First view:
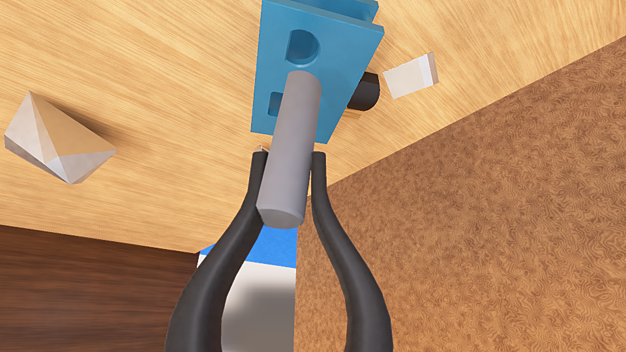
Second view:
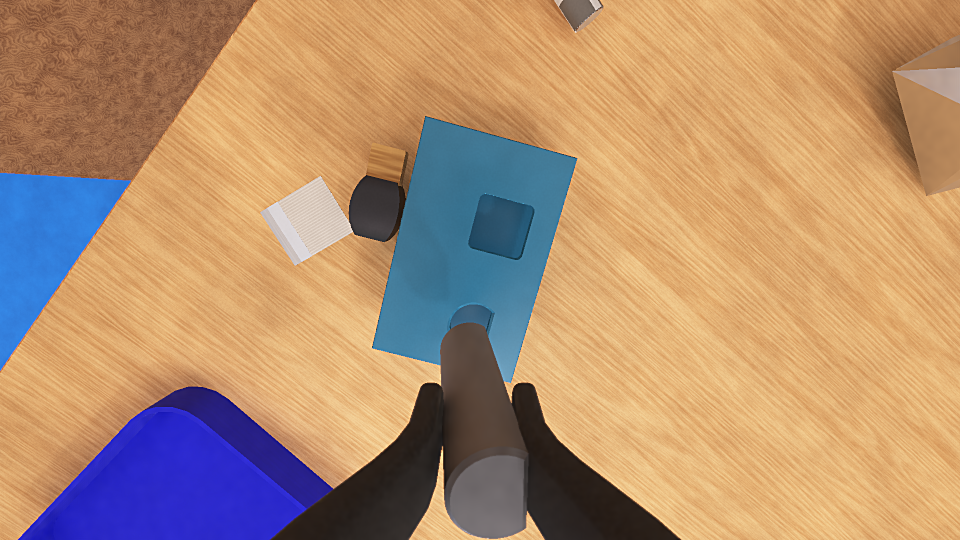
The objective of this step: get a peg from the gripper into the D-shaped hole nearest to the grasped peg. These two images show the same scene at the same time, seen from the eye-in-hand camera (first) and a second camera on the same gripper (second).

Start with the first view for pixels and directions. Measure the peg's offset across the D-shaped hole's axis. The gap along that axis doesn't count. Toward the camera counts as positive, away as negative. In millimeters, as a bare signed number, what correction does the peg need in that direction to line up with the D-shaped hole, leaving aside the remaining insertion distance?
1.2

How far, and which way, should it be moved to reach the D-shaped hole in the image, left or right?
1.5 mm left

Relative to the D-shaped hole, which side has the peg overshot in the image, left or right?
Right

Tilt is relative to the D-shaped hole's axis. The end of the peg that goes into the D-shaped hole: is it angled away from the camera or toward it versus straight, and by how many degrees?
Away from the camera, 2°

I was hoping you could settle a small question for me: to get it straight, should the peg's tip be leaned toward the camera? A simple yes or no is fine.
Yes

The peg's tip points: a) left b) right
b

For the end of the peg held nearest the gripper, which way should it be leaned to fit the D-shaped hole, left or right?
right

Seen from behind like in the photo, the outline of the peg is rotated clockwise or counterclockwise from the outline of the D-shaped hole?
counterclockwise
